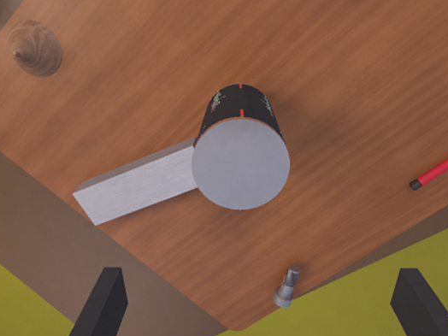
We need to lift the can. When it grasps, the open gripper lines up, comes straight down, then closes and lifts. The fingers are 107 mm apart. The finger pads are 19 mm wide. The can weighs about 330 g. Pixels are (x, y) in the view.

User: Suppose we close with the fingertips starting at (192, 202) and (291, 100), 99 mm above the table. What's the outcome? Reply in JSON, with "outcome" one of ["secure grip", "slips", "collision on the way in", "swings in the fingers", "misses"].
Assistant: {"outcome": "secure grip"}
